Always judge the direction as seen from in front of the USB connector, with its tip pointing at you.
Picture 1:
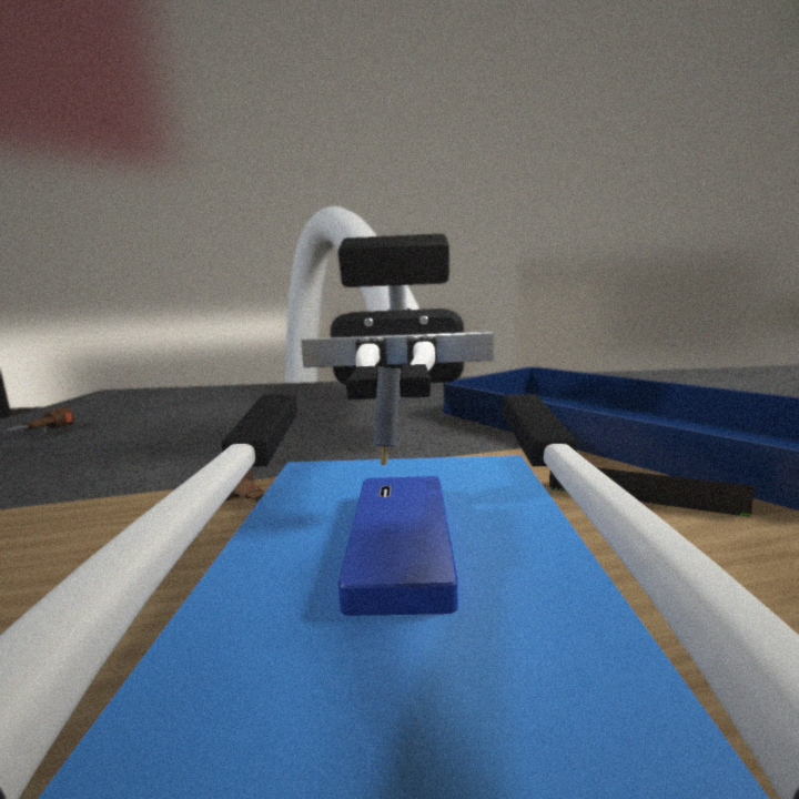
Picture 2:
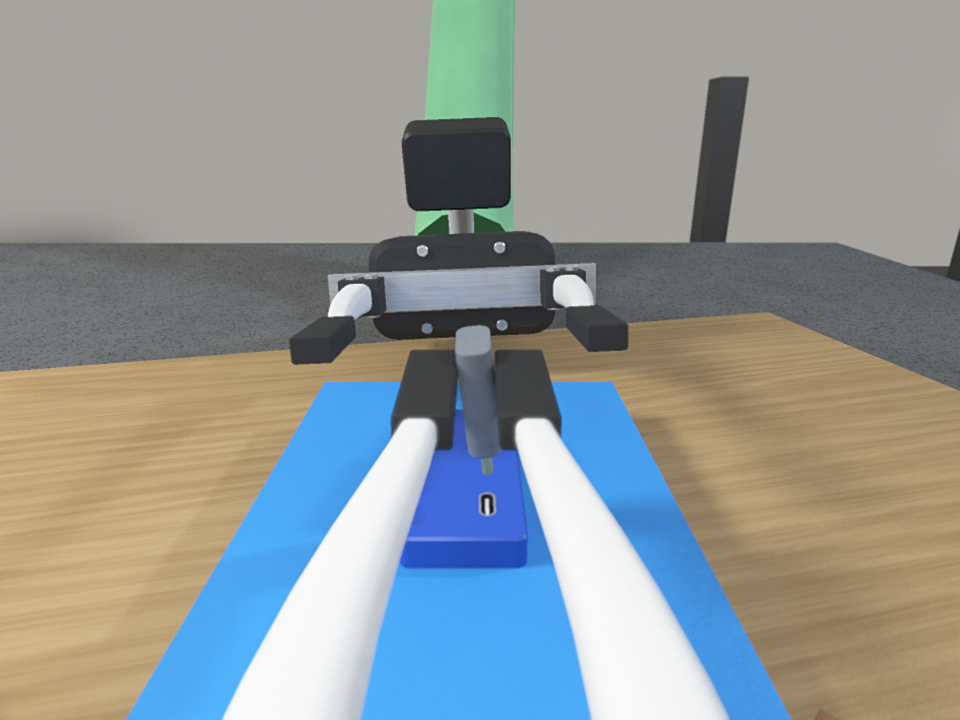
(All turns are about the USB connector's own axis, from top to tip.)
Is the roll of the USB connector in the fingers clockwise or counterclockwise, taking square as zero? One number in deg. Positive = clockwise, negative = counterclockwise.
+0.4
